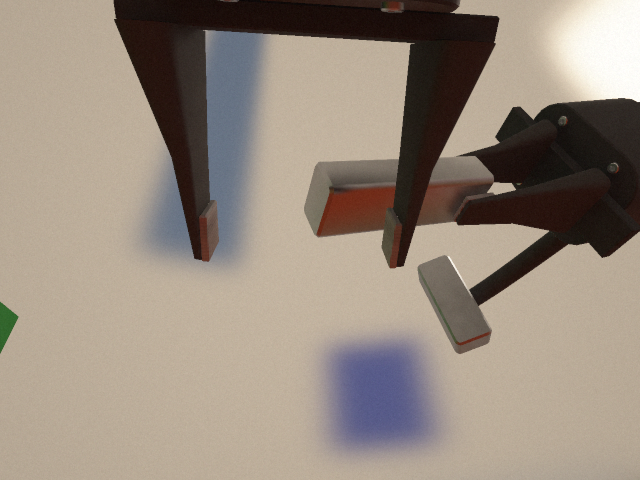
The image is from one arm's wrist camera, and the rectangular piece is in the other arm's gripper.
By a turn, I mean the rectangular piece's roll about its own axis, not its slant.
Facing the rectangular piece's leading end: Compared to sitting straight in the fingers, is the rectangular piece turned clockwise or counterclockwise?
Counterclockwise

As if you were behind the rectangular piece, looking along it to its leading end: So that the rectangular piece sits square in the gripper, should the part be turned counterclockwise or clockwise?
Counterclockwise

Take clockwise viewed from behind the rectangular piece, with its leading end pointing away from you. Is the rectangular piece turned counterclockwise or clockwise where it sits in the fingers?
Clockwise
